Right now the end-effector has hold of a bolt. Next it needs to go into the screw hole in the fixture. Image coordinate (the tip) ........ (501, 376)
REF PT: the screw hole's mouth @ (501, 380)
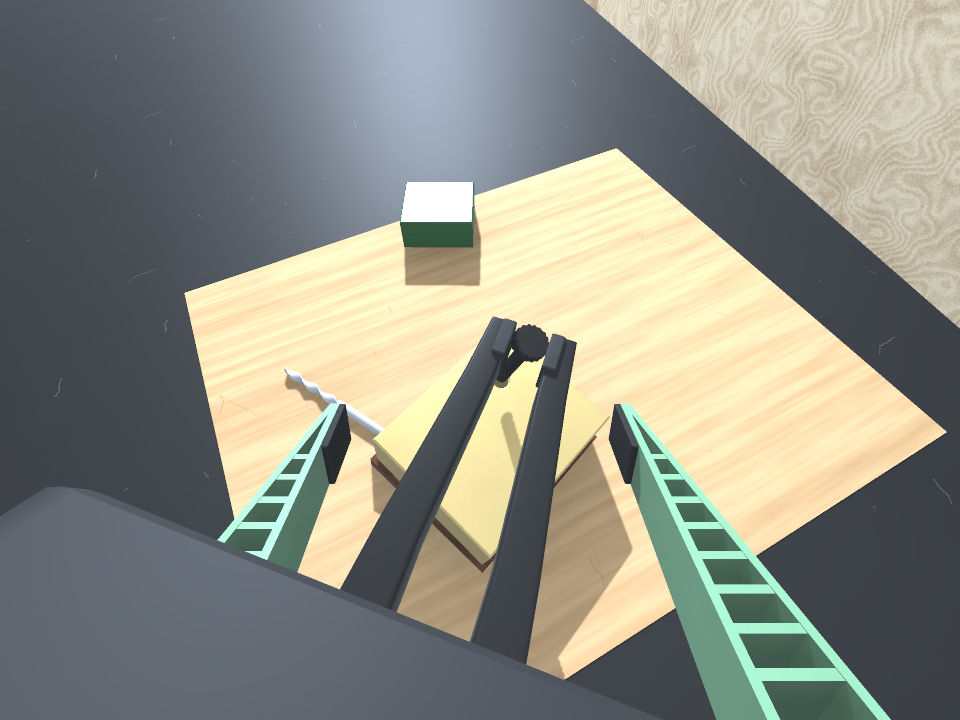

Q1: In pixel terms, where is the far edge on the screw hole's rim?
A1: (503, 374)
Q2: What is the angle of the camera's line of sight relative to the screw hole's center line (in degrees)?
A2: 27
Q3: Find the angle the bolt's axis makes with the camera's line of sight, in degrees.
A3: 31
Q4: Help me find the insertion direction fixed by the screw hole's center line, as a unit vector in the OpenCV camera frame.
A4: [-0.11, 0.46, 0.88]
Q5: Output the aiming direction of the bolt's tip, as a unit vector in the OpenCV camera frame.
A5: [-0.30, 0.41, 0.86]
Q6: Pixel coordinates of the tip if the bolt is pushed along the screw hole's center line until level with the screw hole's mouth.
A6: (498, 382)
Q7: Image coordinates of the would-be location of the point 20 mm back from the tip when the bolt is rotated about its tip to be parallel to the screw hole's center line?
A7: (508, 355)
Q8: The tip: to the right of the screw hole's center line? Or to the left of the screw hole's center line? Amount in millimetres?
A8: 0.6 mm left
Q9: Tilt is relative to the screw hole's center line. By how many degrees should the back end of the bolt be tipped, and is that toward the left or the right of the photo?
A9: 11°, toward the left.
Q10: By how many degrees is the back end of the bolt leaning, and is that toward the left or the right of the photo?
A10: 11°, toward the right.
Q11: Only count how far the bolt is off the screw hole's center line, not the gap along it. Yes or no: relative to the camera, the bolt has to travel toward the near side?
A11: No
